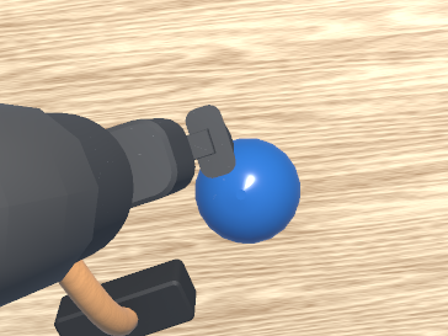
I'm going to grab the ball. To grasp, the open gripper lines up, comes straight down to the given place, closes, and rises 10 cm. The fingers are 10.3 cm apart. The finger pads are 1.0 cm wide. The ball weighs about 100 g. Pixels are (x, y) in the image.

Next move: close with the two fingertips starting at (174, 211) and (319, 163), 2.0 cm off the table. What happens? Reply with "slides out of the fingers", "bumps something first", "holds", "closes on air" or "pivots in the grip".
holds
